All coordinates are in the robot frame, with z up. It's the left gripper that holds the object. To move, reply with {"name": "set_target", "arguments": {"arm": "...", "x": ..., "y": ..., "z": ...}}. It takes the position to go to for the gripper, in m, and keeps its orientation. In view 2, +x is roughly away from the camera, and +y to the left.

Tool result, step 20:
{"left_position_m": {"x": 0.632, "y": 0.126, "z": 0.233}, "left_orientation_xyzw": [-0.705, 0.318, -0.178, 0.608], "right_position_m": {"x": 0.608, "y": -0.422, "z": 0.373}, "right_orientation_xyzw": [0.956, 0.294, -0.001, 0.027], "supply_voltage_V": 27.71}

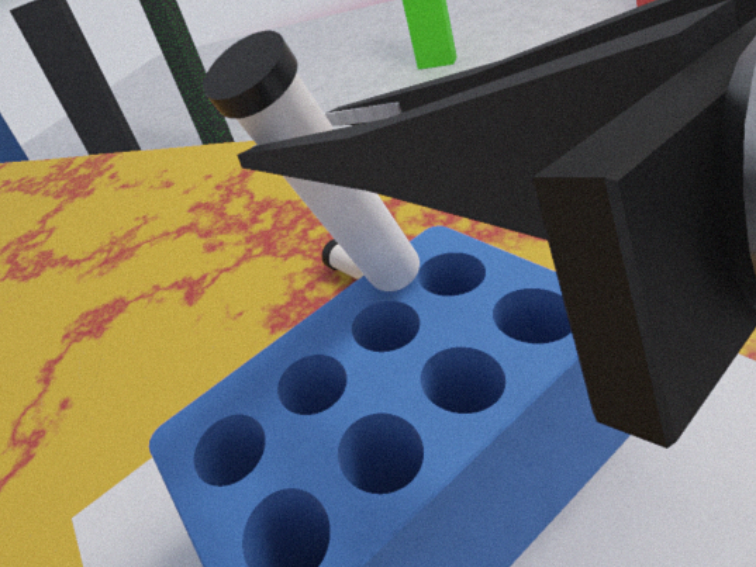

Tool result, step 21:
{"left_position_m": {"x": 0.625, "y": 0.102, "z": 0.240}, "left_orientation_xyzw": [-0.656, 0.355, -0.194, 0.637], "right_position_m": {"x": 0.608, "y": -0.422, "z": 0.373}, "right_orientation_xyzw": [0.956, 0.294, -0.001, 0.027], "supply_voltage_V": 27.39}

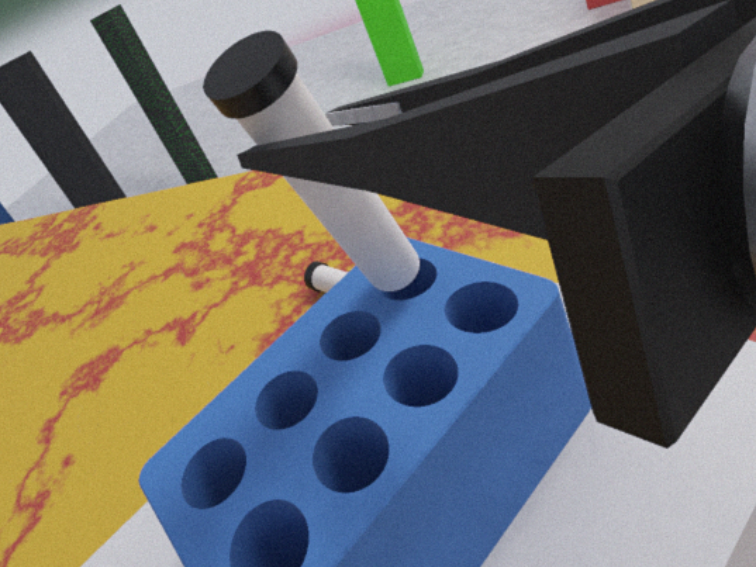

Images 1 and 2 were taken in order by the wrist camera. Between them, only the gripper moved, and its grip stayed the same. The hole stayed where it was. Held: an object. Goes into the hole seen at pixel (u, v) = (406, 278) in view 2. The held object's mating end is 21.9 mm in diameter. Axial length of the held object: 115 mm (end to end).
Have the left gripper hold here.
{"name": "set_target", "arguments": {"arm": "left", "x": 0.625, "y": 0.102, "z": 0.240}}
